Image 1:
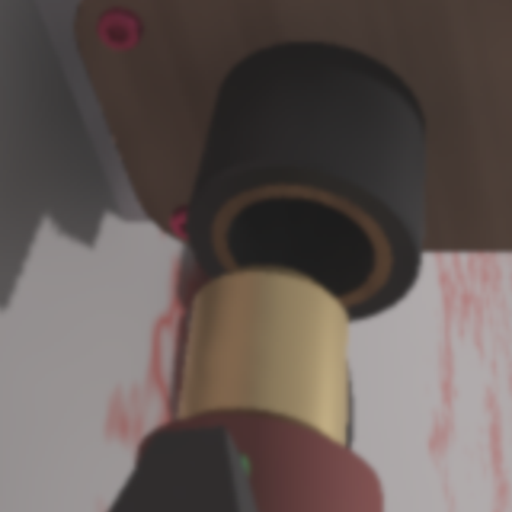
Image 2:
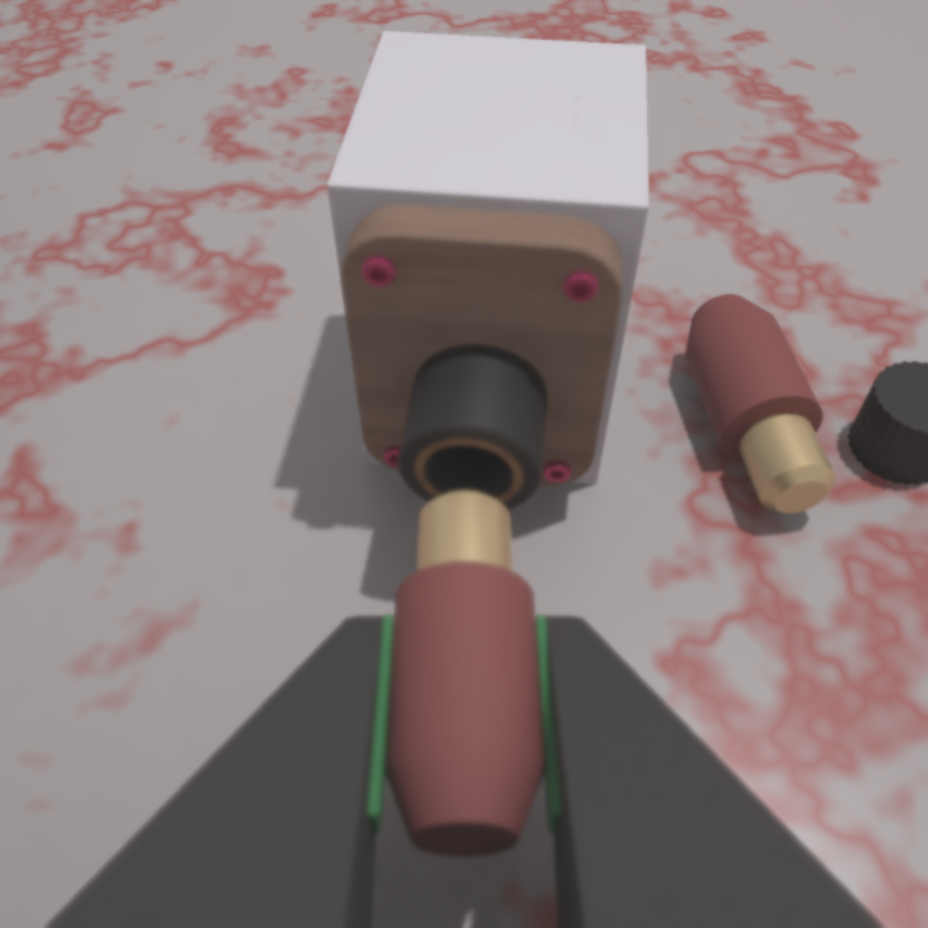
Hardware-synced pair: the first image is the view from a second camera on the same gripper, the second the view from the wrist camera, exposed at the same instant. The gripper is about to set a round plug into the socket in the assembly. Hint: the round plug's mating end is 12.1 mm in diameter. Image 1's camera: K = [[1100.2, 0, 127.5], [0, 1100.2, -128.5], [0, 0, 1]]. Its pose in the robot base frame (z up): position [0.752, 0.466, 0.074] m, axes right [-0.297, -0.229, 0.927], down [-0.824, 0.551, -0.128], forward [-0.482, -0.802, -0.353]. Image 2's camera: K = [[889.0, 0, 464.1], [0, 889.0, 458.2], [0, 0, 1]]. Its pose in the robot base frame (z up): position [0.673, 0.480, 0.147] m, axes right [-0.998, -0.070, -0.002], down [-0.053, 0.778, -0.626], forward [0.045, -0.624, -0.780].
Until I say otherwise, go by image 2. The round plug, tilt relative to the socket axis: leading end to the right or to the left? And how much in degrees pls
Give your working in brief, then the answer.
Leading end at x=464, y=510
30 mm back along its center line: x=464, y=724
If it were straight, that would be at x=433, y=726
The difference has a component of 30.6 px to the right
At about 8.94 px/mm, that's 30.6 / 8.94 = 3.4 mm
Its rear end leans asin(3.4 / 30) = 7° that way, so its leading end points to the left
Answer: Left, 7°
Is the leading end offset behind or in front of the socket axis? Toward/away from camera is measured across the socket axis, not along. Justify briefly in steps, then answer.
Image 2: leading end at x=464, y=510, socket at x=468, y=474
Image 1: leading end at x=271, y=296, socket at x=300, y=249
Let g be the gap along the axis, d the offset away from image 2's camera, and s the offset to the right in image 2
s ≈ 0.2 mm
In image 2 it looks 4.8 mm out along the axis: 0.79 g + 0.61 d = 4.8
In image 1 it looks -1.7 mm across the axis (right is positive): -0.97 d + 0.22 s = -1.7
Solving: g = 4.7 mm, d = 1.8 mm
Answer: Behind
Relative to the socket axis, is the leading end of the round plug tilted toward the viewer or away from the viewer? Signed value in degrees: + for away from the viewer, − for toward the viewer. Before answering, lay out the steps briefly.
Leading end at x=464, y=510
30 mm back along its center line: x=464, y=724
If it were straight, that would be at x=433, y=726
The difference has a component of 4.8 px toward the viewer
At about 3.46 px/mm, that's 4.8 / 3.46 = 1.4 mm
Its rear end leans asin(1.4 / 30) = 3° that way, so its leading end points away from the viewer
Answer: 3
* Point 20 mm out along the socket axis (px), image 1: x=266, y=483
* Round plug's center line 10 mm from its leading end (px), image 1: x=261, y=421
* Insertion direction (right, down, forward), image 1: [0.24, -0.51, 0.82]
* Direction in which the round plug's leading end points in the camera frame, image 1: [0.17, -0.60, 0.78]
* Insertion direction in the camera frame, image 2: [0.12, -0.77, 0.62]
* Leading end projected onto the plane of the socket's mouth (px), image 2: x=468, y=481
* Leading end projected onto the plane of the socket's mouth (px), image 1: x=279, y=249
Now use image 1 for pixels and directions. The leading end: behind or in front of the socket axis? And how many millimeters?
Behind, 0.6 mm
